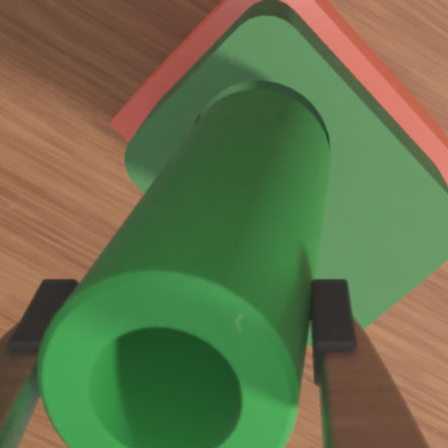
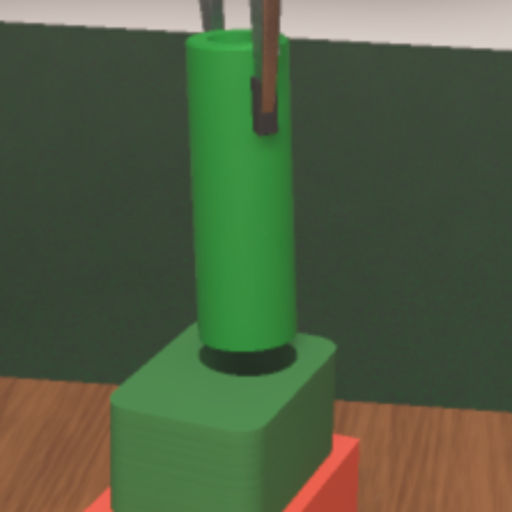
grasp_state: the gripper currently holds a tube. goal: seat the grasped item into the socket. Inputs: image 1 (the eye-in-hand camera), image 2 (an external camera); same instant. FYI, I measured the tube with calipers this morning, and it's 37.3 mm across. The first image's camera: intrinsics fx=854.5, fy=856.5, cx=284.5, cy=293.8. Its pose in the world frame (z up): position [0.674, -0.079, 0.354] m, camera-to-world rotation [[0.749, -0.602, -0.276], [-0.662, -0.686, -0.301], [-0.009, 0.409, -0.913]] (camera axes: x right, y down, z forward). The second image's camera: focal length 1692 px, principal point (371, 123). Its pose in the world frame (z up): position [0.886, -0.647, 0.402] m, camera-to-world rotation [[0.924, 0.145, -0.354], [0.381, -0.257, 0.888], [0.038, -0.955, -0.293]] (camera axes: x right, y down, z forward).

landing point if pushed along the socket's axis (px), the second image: (247, 354)
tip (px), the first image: (258, 161)
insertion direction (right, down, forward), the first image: [0.01, -0.41, 0.91]
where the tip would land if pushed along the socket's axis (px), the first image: (260, 152)
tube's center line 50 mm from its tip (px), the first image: (230, 231)
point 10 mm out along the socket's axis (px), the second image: (248, 330)
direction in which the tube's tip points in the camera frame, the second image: [0.02, 0.97, 0.23]
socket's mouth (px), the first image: (260, 151)
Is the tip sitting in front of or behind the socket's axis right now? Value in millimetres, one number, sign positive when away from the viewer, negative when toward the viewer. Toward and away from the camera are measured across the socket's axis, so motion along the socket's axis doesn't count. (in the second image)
-0.1
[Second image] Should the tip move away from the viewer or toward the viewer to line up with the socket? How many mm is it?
away, 0.1 mm
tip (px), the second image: (247, 333)
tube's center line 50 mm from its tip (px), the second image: (243, 205)
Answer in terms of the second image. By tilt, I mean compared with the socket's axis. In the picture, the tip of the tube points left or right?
right
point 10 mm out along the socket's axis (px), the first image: (258, 161)
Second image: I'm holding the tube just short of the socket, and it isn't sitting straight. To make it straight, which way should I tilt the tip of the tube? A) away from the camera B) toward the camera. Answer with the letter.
A
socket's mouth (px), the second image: (248, 354)
